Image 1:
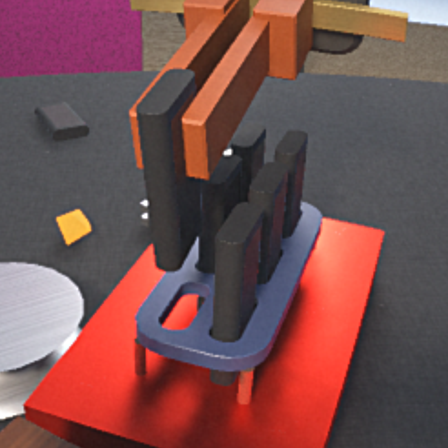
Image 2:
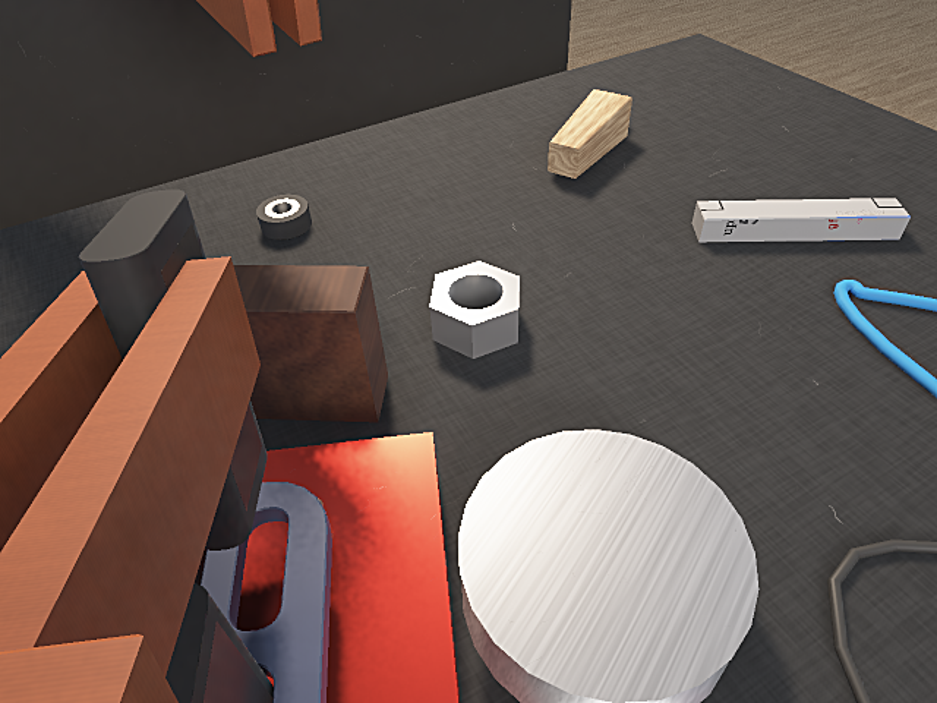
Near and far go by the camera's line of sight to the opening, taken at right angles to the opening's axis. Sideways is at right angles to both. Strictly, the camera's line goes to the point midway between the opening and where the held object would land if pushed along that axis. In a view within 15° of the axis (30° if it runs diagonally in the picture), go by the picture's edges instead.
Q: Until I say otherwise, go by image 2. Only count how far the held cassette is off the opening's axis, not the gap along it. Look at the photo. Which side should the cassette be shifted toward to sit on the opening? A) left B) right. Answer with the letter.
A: A
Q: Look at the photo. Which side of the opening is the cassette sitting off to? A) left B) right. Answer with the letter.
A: B
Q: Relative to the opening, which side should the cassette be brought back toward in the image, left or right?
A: Left
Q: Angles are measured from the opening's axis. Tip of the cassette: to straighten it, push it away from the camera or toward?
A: Away
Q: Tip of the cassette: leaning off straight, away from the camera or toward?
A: Toward
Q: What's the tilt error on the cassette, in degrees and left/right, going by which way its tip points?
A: 5.2° left
